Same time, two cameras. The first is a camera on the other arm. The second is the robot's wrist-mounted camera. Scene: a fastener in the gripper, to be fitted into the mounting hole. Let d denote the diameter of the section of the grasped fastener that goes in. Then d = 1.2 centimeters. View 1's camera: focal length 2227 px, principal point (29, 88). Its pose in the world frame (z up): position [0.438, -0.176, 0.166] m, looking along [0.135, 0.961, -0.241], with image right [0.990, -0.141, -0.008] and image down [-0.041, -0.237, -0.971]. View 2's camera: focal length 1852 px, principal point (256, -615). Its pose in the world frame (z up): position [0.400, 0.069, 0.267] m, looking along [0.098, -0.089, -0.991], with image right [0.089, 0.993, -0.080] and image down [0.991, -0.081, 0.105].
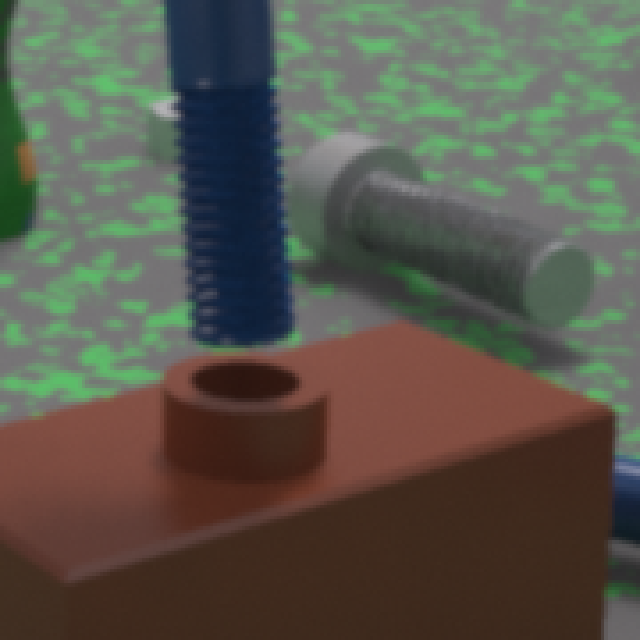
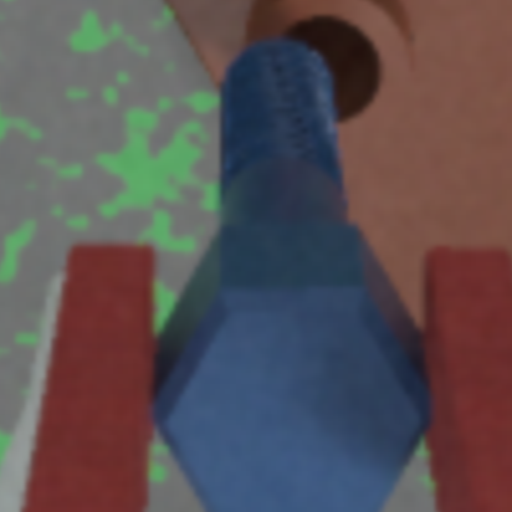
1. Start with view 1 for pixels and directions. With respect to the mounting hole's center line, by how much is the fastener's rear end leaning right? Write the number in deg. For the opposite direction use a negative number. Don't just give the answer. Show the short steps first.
Tip at (242, 334)
30 mm back along its center line: (222, 63)
If it were straight, that would be at (247, 67)
The difference has a component of 25.5 px left
At about 9.44 px/mm, that's 25.5 / 9.44 = 2.7 mm
Its rear end leans asin(2.7 / 30) = 5° that way, so its tip points right
Answer: -5

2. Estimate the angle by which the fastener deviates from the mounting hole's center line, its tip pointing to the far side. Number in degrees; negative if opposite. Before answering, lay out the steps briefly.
If it were straight, the fastener would be seen about 70° from end-on
It's seen about 74° from end-on
Its rear end leans 74 - 70 = 4° to the far side, so its tip points to the near side
Answer: -4

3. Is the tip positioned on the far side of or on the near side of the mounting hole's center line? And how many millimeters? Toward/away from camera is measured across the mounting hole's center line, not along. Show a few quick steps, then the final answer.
View 1: tip at (242, 334), mounting hole at (245, 380)
View 2: tip at (276, 91), mounting hole at (325, 70)
Let g be the gap along the axis, d the offset away from view 1's camera, and s the offset to the right in view 1
s ≈ -0.3 mm
In view 1 it looks 5.0 mm out along the axis: 0.93 g + 0.36 d = 5.0
In view 2 it looks -4.9 mm across the axis (right is positive): 1.0 d - 0.07 s = -4.9
Solving: g = 7.3 mm, d = -4.9 mm
Answer: 4.9 mm to the near side
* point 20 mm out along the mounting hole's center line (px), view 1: (248, 210)
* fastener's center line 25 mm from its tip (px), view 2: (282, 202)
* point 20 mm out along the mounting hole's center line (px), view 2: (316, 165)
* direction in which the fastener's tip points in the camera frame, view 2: [-0.01, -0.03, 1.00]
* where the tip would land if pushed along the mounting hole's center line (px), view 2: (280, 59)
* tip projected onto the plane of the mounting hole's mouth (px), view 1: (241, 397)
